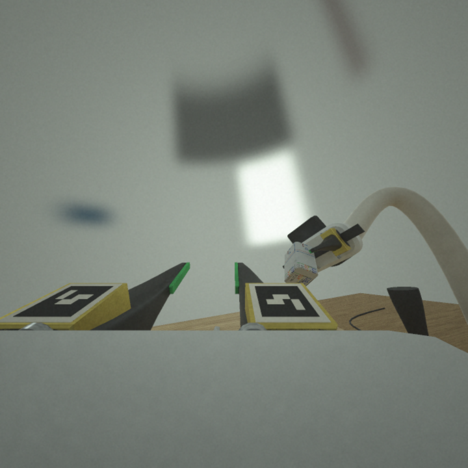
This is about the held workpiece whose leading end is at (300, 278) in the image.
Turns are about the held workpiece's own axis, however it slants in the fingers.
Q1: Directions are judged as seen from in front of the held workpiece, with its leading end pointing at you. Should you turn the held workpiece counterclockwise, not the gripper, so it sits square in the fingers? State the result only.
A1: No
